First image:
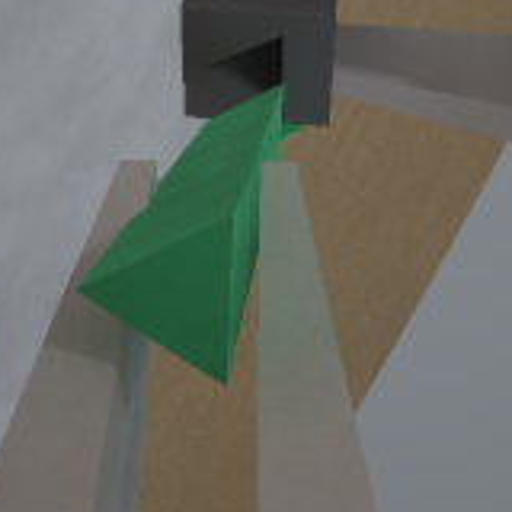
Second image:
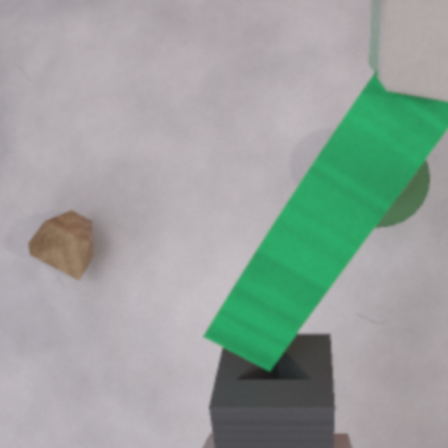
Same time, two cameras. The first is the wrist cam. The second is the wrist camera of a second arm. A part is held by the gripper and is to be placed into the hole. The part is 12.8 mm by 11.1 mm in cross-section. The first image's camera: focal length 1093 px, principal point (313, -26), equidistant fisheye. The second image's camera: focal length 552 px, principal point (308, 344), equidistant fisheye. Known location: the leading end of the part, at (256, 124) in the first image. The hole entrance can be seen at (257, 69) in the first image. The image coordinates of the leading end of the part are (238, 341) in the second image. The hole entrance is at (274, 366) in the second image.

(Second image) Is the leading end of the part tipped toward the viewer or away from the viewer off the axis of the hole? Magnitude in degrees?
away, 5°

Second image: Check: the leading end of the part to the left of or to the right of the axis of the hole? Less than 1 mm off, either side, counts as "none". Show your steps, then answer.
Leading end at (238, 341), hole at (274, 366)
Gap along the axis ≈ 5.5 mm
Pushed straight in, it lands at (241, 368)
Its miss has a component of 33.9 px to the left
Scale that way ≈ 5.65 px/mm
Offset = 33.9 / 5.65 = 6.0 mm
Answer: left

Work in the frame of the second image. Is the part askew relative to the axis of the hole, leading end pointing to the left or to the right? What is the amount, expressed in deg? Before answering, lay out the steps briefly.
Leading end at (238, 341)
30 mm back along its center line: (336, 198)
If it were straight, that would be at (227, 169)
The difference has a component of 107.7 px to the right
At about 6.8 px/mm, that's 107.7 / 6.8 = 15.8 mm
Its back end leans asin(15.8 / 30) = 32° that way, so its leading end points to the left
Answer: left, 32°
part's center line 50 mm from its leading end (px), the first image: (225, 193)
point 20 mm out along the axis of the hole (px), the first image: (243, 159)
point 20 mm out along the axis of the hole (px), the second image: (270, 263)
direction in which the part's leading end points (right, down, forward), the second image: [-0.53, 0.70, 0.47]
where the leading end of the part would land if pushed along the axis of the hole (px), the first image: (259, 100)

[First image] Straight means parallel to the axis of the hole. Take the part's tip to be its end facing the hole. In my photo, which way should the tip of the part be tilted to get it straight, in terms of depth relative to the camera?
Toward the camera

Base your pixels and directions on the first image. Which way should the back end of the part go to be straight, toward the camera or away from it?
Away from the camera, by 32°.

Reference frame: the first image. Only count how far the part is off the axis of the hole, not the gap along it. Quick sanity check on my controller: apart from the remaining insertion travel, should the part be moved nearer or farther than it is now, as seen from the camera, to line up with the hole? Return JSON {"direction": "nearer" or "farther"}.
{"direction": "nearer"}

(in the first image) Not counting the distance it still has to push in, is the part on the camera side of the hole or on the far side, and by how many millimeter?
On the far side, 5.9 mm.
